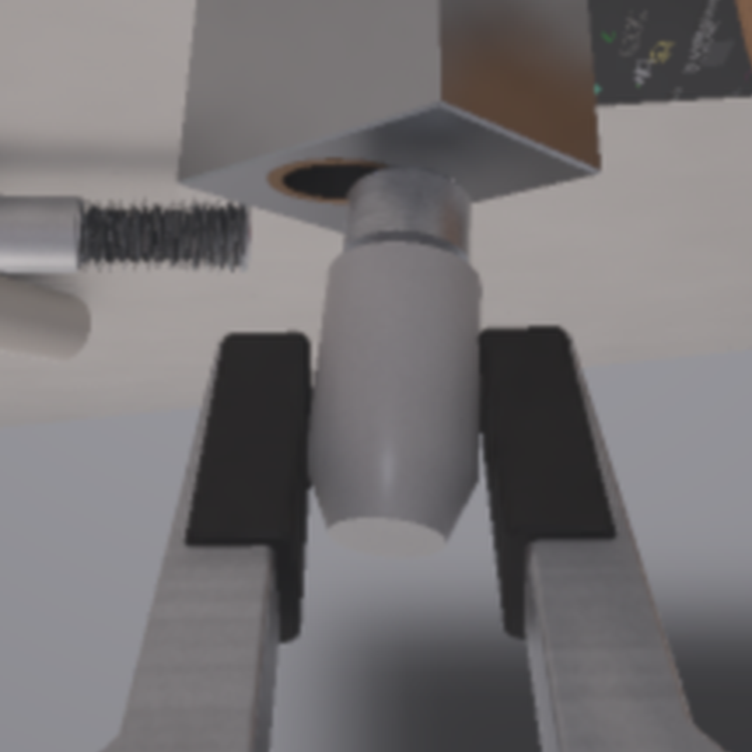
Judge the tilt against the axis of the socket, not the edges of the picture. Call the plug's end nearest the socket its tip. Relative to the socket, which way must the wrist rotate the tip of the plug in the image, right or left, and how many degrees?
Left, 4 degrees
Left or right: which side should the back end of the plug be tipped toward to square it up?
Right
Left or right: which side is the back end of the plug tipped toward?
Left
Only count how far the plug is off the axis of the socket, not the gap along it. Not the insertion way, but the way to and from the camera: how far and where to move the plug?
6.8 mm farther from the camera
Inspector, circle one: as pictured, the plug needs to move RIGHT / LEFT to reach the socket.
Left
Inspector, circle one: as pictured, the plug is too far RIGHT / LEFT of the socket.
Right
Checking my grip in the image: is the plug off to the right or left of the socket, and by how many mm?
Right, 9.8 mm
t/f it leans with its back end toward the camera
true
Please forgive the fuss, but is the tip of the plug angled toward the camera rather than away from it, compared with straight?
No
